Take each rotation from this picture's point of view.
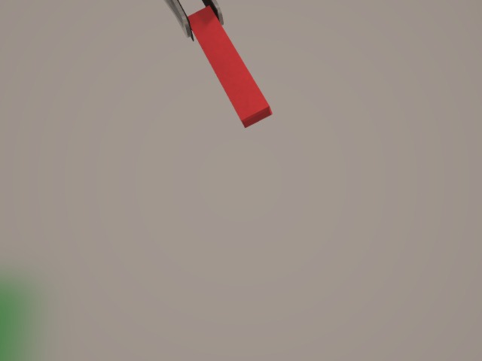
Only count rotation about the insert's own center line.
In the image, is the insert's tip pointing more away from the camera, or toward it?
toward
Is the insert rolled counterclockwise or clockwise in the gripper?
counterclockwise
